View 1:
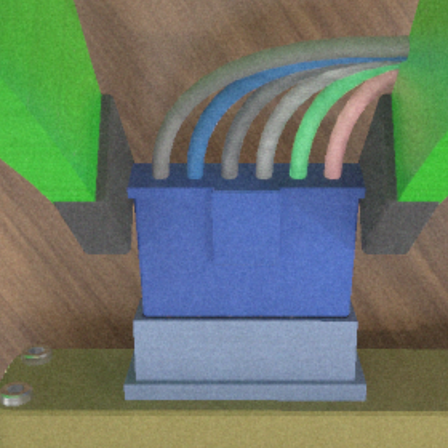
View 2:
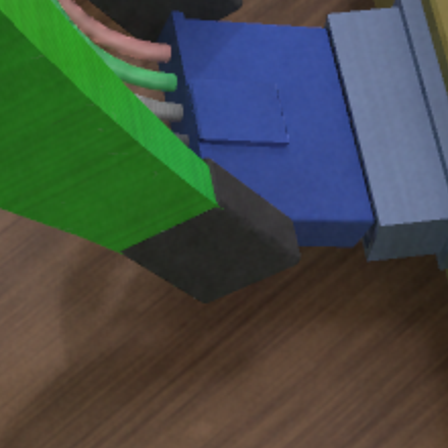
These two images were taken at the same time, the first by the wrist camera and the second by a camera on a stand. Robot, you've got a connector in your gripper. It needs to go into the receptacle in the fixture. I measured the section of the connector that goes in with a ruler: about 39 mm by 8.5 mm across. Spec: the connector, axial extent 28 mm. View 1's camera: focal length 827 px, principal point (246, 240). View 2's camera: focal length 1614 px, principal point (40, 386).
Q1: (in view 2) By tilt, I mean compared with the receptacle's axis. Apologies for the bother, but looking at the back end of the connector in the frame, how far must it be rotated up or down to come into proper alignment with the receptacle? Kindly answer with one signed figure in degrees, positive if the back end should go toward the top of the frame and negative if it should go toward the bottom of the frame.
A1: -8°

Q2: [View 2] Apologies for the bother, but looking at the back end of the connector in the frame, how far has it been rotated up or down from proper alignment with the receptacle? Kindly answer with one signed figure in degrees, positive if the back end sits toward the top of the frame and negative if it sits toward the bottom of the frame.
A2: +8°
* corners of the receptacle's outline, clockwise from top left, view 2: (327, 24), (377, 223), (366, 250), (319, 56)
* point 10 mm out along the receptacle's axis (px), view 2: (288, 142)
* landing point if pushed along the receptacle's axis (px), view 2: (346, 135)

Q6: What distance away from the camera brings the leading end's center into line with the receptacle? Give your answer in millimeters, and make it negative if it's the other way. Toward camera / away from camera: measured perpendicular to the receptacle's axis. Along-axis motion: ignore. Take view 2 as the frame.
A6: -0.1
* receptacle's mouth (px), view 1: (245, 308)
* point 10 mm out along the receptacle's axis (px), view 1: (245, 260)
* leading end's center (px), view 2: (339, 135)
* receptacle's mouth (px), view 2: (346, 136)
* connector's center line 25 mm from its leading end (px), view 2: (201, 129)
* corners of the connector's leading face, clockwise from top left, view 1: (147, 290), (345, 290), (349, 317), (143, 317)
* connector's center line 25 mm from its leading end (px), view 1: (246, 191)

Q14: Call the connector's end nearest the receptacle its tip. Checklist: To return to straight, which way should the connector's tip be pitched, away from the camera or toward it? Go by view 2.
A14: The tip should be pitched 13° toward the camera.

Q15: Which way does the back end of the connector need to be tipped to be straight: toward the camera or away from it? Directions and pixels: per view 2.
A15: The back end needs to be tipped away from the camera.
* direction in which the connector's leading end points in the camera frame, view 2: [0.96, 0.00, 0.29]
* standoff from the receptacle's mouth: 1.2 mm
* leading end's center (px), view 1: (246, 303)
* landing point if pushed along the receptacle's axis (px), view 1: (246, 308)

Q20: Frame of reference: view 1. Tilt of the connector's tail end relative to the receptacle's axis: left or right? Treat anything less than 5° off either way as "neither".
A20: neither
